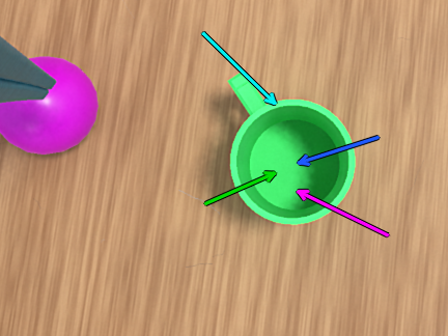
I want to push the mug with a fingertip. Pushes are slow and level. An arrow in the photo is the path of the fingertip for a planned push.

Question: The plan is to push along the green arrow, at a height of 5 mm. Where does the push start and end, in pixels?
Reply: From (205, 203) to (274, 173)

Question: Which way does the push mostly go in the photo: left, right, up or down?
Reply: right

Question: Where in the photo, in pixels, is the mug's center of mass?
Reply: (288, 155)

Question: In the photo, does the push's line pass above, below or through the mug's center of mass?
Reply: Below it

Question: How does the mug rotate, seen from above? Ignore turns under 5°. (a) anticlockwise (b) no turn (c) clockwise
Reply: a
